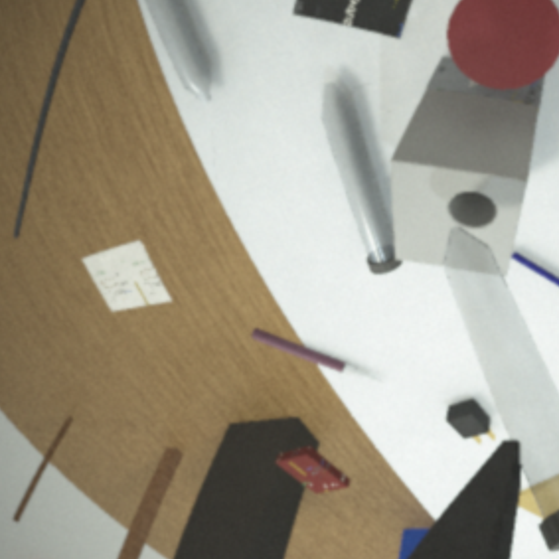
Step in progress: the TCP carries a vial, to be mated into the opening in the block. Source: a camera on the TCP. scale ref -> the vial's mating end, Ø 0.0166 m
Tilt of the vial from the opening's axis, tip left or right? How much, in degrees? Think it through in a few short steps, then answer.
Tip at (455, 230)
50 mm back along its center line: (504, 346)
If it were straight, that would be at (426, 358)
The difference has a component of 73.9 px right
At about 3.56 px/mm, that's 73.9 / 3.56 = 20.8 mm
Its rear end leans asin(20.8 / 50) = 25° that way, so its tip points left
So: left, 25 degrees
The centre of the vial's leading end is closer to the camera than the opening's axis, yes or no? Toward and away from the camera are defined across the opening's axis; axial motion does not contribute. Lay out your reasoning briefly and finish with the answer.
Tip at (455, 230), opening at (472, 210)
Gap along the axis ≈ 15.1 mm
Pushed straight in, it lands at (463, 201)
Its miss has a component of 6.9 px closer to the camera
Scale that way ≈ 1.99 px/mm
Offset = 6.9 / 1.99 = 3.5 mm
So: yes
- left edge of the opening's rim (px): (448, 205)
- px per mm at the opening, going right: 2.7
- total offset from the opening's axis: 5.3 mm
